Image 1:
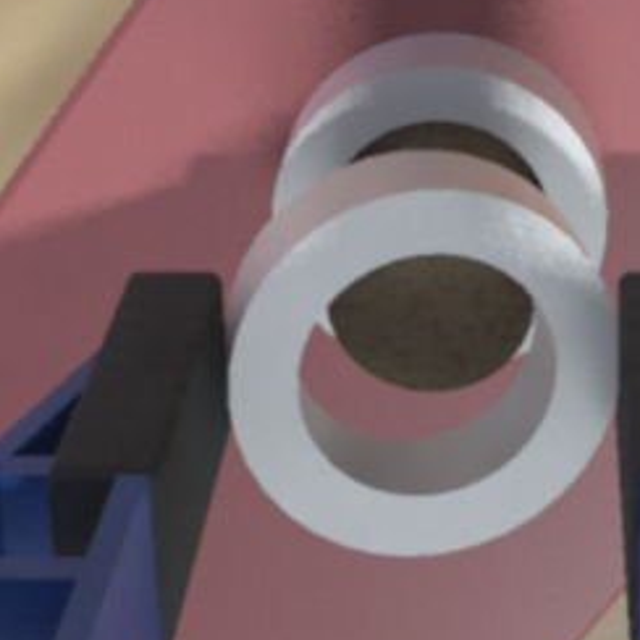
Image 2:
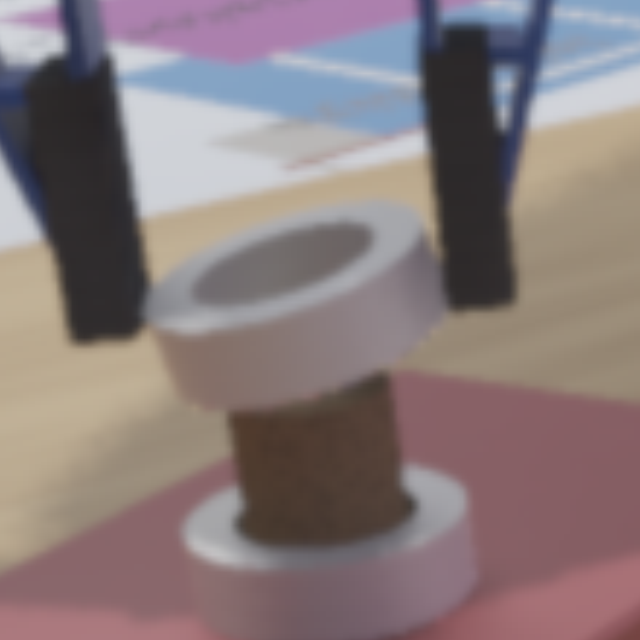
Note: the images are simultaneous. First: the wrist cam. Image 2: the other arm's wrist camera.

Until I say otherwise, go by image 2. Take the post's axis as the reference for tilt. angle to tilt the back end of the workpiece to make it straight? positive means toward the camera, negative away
-3°
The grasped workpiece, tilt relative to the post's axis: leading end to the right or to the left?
Right
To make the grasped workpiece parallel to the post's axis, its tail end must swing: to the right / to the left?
Right
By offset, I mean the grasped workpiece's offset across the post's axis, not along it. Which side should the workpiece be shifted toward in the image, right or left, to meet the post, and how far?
Left, 1.0 mm
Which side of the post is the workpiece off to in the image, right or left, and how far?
Right, 1.0 mm
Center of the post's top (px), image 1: [430, 298]
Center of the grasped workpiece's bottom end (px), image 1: [413, 326]
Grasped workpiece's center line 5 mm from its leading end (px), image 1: [422, 355]
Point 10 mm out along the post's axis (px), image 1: [422, 366]
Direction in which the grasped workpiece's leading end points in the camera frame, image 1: [-0.20, -0.22, 0.96]
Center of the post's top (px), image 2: [307, 386]
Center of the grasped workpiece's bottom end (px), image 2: [312, 343]
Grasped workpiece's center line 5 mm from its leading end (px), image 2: [294, 295]
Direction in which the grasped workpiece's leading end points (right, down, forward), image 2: [0.24, 0.82, 0.52]
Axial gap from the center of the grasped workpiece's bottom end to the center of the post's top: 4.0 mm
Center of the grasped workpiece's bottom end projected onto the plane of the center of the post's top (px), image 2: [318, 384]
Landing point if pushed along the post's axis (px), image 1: [416, 299]
